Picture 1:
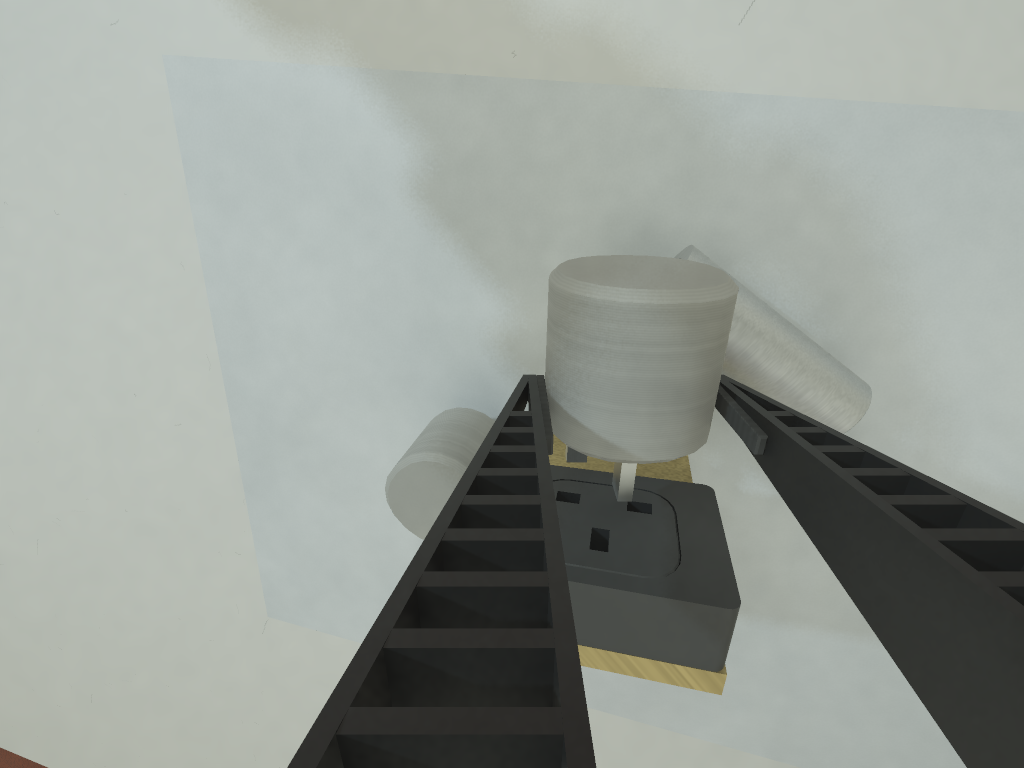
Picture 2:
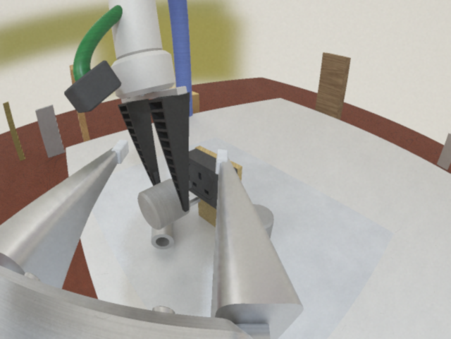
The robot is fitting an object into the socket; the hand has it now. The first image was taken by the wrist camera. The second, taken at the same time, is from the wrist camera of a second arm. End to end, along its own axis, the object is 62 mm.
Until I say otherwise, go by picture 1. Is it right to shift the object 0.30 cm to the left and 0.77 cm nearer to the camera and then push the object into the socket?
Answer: No. Roll the object 13.0 degrees clockwise, as seen from its tail end. Then make that move, and slide it straight in.
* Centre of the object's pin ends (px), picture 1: (616, 478)
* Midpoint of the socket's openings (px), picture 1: (601, 522)
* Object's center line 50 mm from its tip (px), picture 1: (635, 316)
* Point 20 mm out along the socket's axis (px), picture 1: (606, 465)
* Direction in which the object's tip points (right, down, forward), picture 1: [-0.01, 0.91, 0.42]
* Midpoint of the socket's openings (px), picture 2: (200, 181)
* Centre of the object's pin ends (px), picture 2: (191, 189)
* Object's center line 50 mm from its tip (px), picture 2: (156, 207)
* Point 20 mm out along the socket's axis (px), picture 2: (186, 188)
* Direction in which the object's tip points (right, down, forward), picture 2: [0.70, -0.36, 0.62]
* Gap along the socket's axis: 1.08 cm
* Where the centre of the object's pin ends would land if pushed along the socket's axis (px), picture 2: (198, 185)
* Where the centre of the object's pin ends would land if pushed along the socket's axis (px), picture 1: (613, 507)
